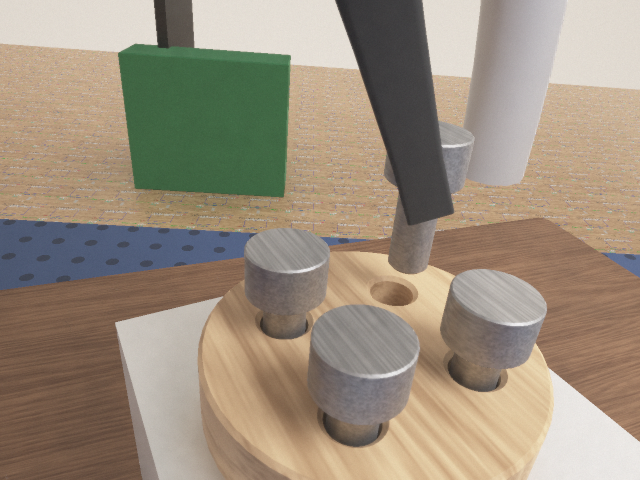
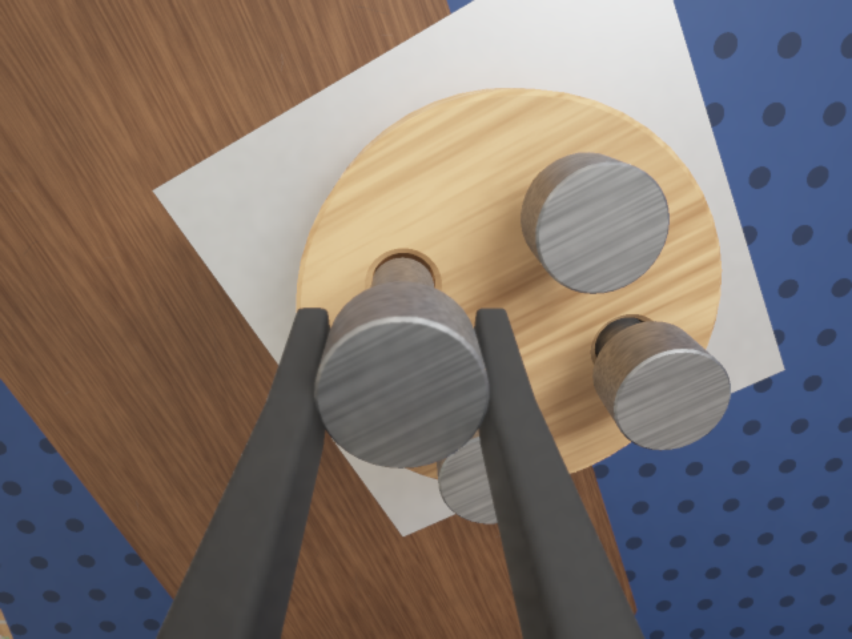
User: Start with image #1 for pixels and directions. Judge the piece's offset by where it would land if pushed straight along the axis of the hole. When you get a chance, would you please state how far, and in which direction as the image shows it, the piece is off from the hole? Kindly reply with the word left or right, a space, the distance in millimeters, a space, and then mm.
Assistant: right 3.4 mm
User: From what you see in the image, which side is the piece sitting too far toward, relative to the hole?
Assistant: The right
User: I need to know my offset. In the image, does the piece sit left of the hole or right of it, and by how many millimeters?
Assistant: Right of it, 3.4 mm
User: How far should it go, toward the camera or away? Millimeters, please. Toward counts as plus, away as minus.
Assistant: +1.0 mm
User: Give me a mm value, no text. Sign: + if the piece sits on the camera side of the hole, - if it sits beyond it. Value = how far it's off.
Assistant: -1.0
